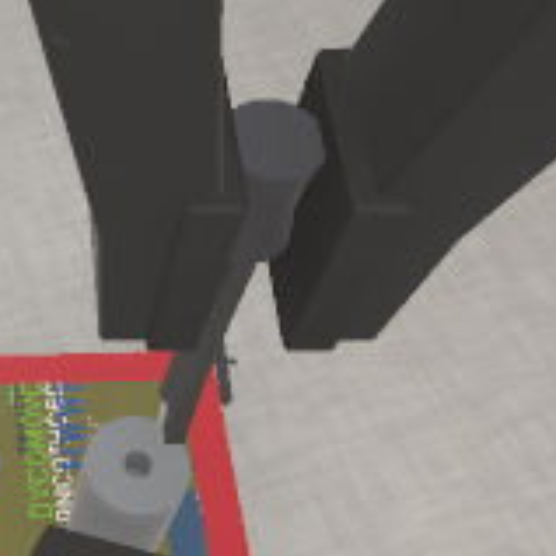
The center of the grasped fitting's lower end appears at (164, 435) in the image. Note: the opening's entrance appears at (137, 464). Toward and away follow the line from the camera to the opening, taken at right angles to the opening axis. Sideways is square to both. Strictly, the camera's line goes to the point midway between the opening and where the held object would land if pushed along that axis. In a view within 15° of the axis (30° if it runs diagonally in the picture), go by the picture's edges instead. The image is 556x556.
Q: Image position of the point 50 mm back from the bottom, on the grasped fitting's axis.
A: (239, 231)
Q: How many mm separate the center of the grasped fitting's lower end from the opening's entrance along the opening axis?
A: 1.5 mm
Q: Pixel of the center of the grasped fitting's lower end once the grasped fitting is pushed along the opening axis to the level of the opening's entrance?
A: (162, 439)
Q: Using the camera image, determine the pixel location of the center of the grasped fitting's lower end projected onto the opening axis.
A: (139, 459)
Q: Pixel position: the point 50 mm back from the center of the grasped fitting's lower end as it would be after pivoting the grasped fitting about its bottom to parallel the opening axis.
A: (249, 225)
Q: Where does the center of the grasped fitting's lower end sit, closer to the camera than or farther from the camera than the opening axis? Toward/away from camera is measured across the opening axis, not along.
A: Farther
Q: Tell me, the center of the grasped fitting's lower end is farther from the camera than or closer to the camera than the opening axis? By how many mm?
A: Farther, 5.0 mm
